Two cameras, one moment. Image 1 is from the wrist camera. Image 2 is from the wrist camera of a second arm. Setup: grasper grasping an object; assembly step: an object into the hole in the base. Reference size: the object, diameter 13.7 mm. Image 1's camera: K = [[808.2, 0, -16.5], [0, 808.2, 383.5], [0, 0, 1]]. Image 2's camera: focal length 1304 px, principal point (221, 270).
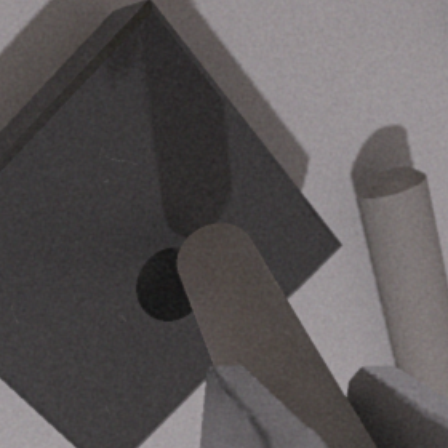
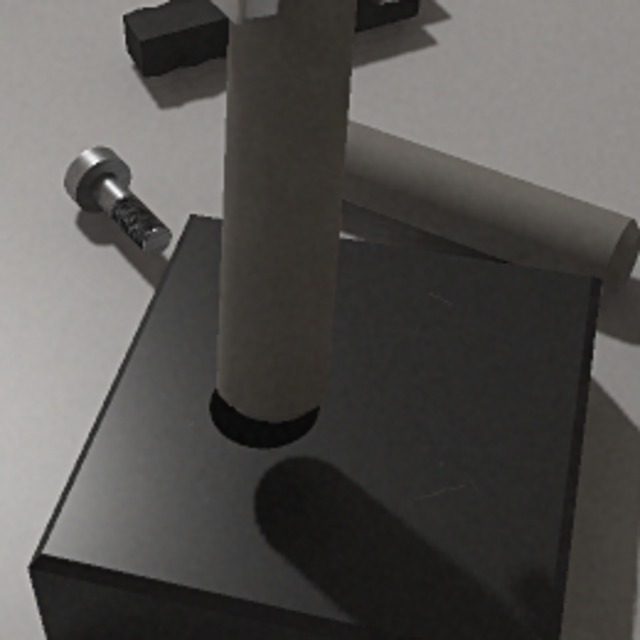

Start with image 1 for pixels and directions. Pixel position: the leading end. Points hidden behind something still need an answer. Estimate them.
(213, 254)
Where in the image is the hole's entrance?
(171, 284)
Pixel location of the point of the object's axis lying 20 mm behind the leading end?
(238, 305)
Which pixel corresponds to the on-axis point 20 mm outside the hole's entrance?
(219, 307)
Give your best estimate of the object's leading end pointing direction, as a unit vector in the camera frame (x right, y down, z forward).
[0.04, -0.54, 0.84]
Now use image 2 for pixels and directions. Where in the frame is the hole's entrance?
(264, 405)
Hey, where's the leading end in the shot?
(271, 401)
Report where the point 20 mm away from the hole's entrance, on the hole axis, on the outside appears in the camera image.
(260, 299)
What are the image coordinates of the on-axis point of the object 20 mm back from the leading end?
(279, 254)
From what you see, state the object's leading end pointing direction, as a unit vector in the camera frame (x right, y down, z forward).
[-0.03, 0.91, 0.41]
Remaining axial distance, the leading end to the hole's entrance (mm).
10.1 mm
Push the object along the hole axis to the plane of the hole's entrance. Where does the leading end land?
(273, 452)
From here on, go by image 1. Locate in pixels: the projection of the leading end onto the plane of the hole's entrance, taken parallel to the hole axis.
(189, 246)
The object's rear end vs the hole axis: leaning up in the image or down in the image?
Down
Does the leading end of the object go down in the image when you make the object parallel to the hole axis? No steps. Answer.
Yes
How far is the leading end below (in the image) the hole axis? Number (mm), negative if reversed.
-8.1
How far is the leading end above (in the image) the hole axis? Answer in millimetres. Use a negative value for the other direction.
8.1
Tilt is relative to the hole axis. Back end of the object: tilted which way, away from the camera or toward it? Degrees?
Toward the camera, 7°
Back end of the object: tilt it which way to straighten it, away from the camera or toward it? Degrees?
Away from the camera, 7°
